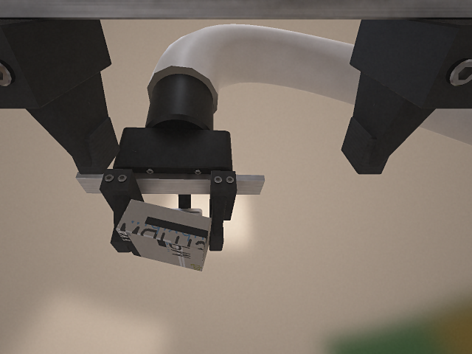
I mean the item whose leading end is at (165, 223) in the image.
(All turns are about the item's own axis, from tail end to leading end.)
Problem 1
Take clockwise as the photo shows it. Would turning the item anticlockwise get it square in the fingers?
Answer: yes
